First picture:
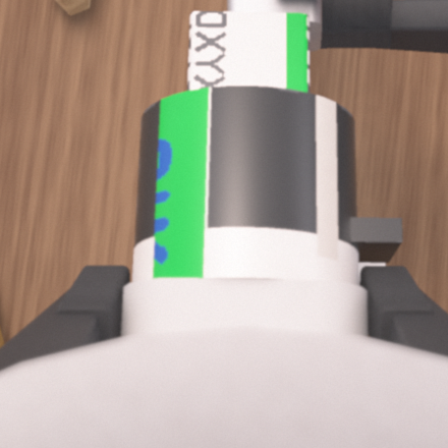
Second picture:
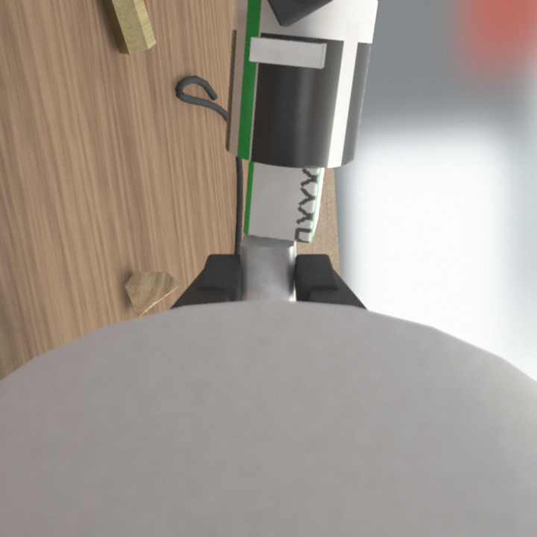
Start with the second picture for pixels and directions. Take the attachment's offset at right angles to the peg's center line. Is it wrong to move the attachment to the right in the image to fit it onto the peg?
Yes
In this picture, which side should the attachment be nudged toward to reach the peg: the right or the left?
It should be nudged toward the left.
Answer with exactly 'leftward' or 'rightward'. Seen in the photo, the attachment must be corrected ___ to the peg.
leftward
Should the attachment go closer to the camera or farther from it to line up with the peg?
Closer
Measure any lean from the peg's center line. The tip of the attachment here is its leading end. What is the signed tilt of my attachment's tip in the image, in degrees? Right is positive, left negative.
-5°
